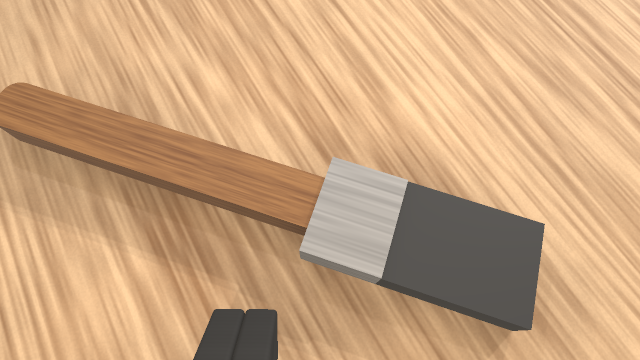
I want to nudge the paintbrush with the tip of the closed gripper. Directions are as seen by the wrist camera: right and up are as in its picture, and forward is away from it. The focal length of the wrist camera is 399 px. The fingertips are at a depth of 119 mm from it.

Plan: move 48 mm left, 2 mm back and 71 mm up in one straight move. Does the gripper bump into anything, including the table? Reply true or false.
false

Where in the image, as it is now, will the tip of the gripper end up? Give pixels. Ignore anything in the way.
(80, 94)

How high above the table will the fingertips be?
34 mm

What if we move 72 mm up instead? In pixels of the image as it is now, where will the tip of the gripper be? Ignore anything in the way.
(245, 91)

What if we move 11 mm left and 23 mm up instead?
(210, 257)
